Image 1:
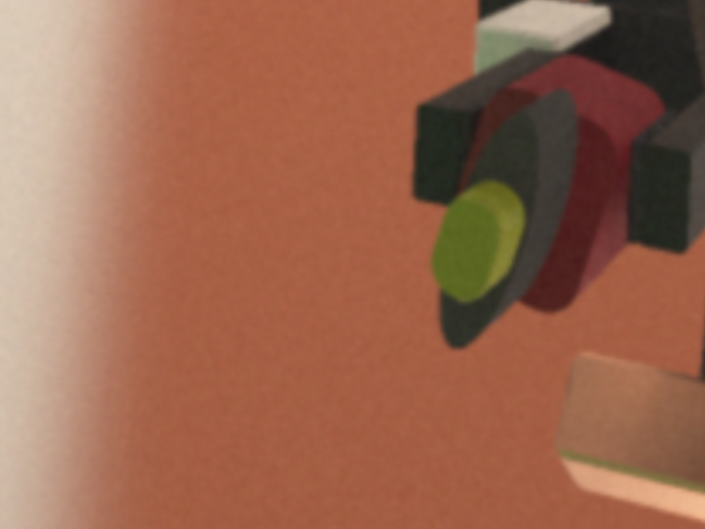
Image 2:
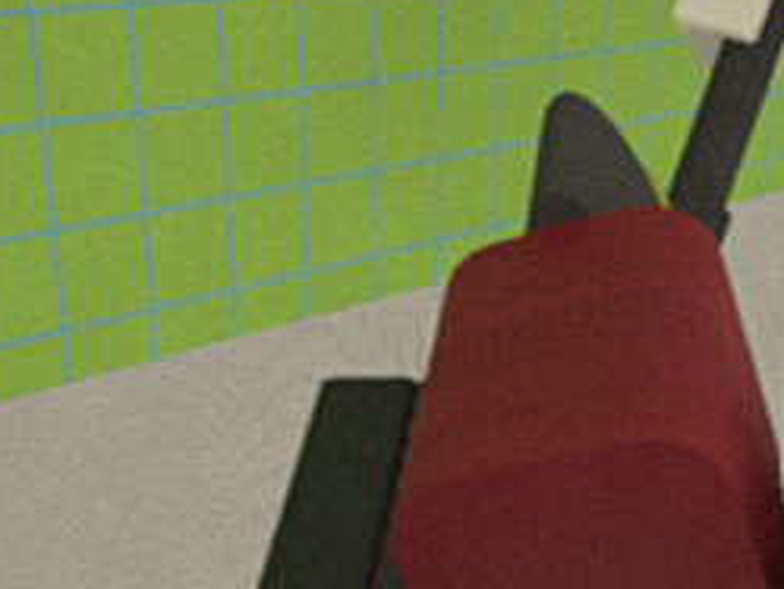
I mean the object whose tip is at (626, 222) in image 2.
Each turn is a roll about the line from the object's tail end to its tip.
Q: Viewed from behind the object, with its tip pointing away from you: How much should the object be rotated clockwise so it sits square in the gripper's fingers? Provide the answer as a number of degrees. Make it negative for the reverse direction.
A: 15
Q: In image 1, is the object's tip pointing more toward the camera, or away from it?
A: toward
